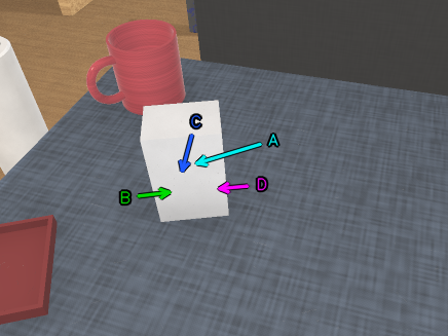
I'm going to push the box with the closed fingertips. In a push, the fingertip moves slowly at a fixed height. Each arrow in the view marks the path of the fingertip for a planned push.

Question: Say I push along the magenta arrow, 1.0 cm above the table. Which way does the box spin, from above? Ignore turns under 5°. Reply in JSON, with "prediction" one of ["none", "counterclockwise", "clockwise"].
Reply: {"prediction": "none"}
